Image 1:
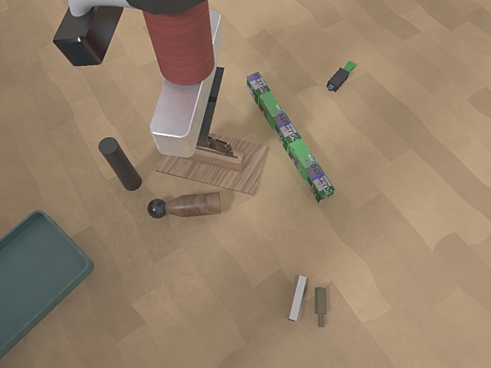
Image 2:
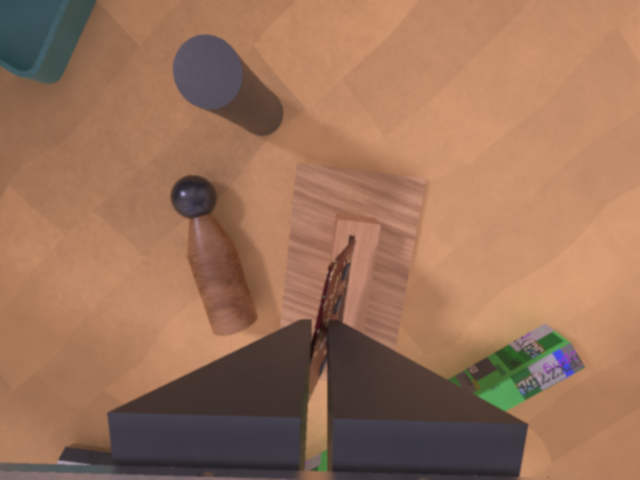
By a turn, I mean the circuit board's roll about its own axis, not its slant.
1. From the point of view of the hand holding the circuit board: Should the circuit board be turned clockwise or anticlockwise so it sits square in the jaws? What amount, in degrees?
Anticlockwise, 10.8°
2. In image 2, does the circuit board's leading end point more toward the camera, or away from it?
Away
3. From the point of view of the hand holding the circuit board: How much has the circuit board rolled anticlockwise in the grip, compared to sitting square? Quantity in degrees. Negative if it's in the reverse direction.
-10.8
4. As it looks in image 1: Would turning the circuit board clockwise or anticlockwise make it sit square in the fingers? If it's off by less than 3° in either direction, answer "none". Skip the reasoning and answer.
Anticlockwise
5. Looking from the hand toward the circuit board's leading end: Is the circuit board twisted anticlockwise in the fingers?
No
